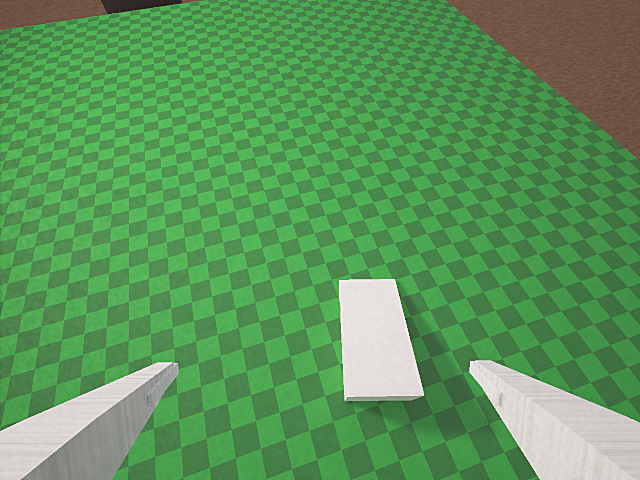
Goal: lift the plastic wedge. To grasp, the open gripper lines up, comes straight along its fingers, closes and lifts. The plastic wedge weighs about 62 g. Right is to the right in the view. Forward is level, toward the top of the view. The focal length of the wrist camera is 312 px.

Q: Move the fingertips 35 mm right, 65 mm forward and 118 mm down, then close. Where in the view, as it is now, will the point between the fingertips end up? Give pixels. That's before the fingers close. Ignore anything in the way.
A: [367, 305]

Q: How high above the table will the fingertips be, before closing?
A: 5 mm

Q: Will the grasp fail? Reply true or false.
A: false
